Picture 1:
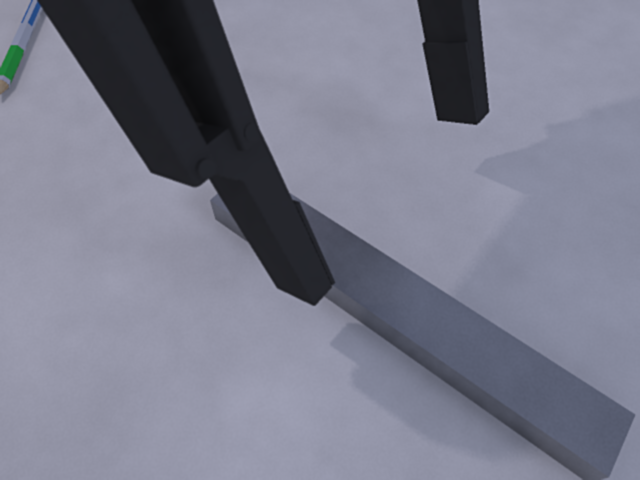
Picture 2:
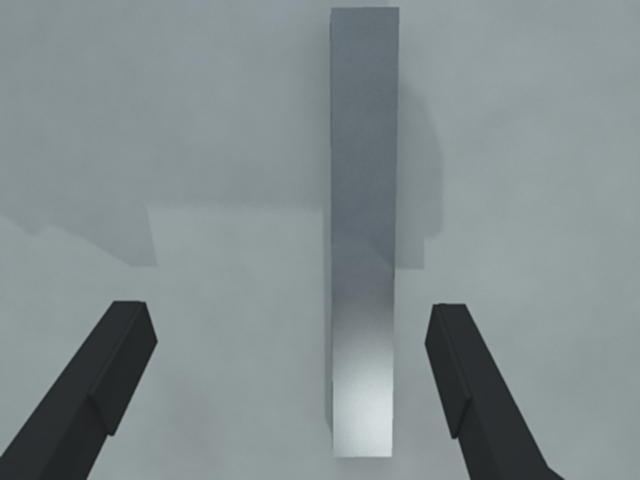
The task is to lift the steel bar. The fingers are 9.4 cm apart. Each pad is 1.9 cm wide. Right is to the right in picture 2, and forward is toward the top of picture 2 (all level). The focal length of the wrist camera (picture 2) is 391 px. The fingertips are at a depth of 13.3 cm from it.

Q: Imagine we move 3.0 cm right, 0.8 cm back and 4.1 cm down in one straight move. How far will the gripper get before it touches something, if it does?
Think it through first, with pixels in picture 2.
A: Path of the gripper's tip: (290, 322) to (365, 309)
Height above the table: 3.2 cm to -0.9 cm
After 3.7 cm, a finger hits the table at (231, 328).
Answer: About 3.7 cm
